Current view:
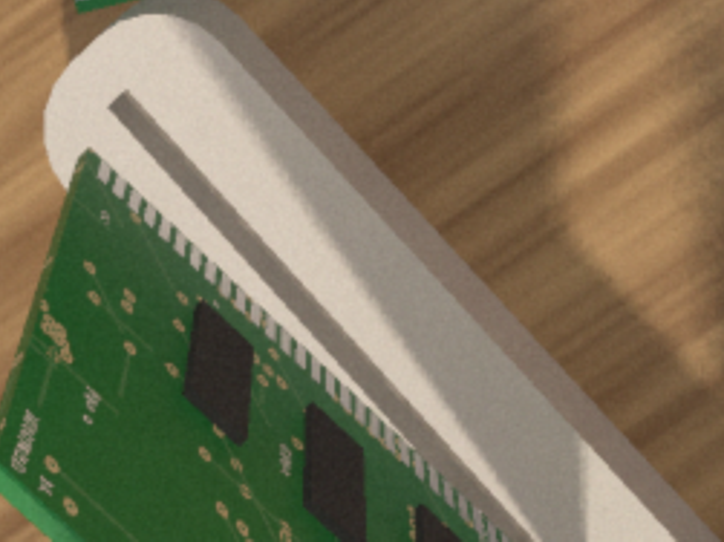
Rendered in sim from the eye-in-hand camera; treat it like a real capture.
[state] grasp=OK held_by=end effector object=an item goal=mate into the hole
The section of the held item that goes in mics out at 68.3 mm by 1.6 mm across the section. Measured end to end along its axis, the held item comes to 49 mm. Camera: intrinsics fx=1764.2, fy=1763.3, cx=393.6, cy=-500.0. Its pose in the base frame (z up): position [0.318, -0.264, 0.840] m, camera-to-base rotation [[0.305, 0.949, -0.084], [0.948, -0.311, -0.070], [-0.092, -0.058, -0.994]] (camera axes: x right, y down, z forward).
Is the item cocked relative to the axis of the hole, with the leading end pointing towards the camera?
yes
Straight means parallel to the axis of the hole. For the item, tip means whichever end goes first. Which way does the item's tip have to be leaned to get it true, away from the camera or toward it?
Away
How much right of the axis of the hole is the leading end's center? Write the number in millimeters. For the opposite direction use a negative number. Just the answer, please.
0
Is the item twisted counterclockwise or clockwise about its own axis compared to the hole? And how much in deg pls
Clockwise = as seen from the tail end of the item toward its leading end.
1° counterclockwise
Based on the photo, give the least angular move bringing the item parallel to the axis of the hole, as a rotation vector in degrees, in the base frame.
[5, -10, 0]
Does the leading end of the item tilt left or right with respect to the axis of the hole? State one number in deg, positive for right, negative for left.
-9
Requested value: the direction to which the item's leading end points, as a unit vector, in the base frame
[-0.17, -0.08, -0.98]
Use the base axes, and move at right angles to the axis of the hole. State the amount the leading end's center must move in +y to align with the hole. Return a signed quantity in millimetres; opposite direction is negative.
0
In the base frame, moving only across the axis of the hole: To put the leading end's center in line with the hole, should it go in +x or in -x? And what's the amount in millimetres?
0 mm
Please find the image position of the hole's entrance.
[348, 355]
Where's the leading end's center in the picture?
[338, 388]
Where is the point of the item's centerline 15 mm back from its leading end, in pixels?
[339, 486]
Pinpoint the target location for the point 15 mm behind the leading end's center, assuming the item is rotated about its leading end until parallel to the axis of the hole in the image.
[317, 463]
